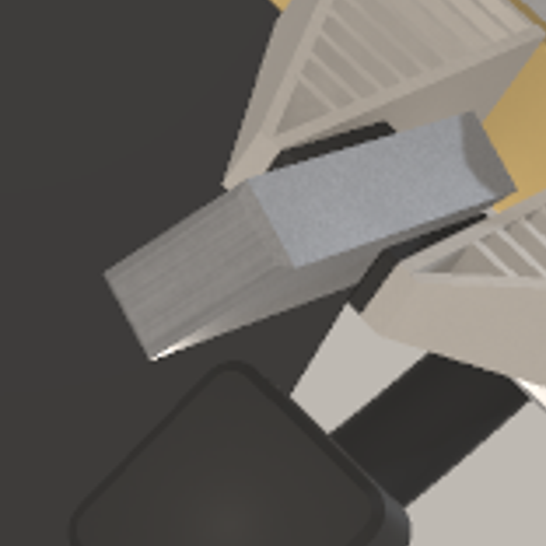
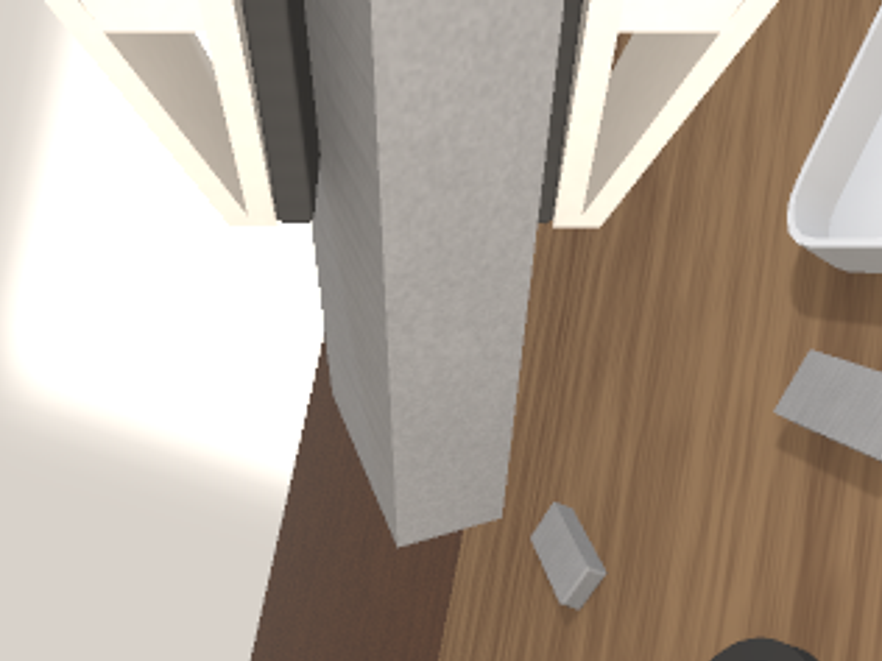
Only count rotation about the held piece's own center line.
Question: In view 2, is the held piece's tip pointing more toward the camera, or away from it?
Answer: away

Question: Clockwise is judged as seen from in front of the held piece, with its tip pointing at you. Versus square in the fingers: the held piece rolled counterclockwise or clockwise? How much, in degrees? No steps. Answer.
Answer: 20° clockwise

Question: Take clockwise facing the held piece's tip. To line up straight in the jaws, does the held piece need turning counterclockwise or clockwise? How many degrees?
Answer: 20° counterclockwise
